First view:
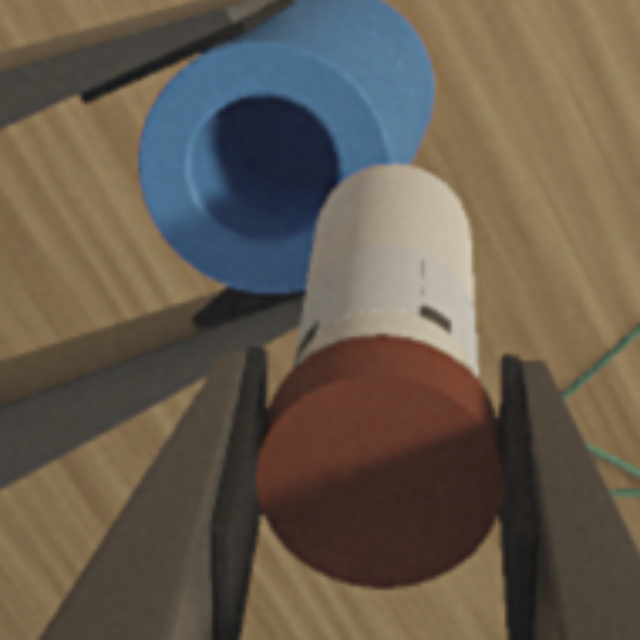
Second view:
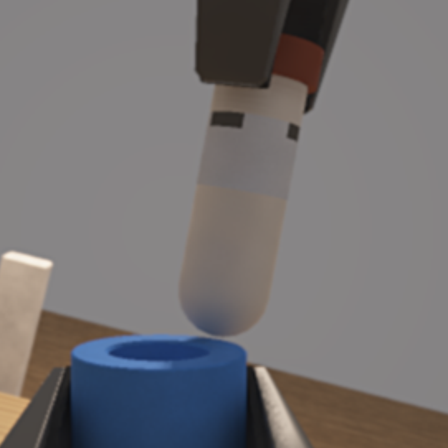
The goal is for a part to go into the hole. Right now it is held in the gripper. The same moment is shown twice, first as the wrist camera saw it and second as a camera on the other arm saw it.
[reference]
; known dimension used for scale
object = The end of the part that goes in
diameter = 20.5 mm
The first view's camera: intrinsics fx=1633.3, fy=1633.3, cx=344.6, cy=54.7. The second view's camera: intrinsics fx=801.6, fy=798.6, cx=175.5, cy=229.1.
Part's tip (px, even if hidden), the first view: (394, 209)
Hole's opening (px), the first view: (263, 170)
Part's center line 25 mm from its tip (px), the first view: (389, 293)
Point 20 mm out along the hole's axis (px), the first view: (231, 208)
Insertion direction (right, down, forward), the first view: [0.15, -0.18, 0.97]
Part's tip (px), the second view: (215, 335)
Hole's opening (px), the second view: (159, 349)
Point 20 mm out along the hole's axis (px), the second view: (158, 253)
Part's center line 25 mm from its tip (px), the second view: (235, 226)
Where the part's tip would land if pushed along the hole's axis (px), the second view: (215, 337)
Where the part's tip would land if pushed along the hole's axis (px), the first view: (394, 209)

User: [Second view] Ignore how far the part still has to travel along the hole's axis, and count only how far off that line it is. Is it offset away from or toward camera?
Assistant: Away

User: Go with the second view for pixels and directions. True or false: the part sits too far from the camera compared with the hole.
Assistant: True

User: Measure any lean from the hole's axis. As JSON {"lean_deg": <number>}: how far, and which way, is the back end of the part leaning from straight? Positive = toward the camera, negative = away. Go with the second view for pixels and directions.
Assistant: {"lean_deg": -2}

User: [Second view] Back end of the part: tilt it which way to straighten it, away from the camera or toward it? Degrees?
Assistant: Toward the camera, 2°

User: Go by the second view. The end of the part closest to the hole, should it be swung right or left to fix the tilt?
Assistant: It should be swung right.

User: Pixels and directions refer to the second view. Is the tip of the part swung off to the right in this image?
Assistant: No.

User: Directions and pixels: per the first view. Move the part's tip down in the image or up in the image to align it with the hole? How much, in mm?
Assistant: 4.8 mm up

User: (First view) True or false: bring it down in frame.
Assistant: False
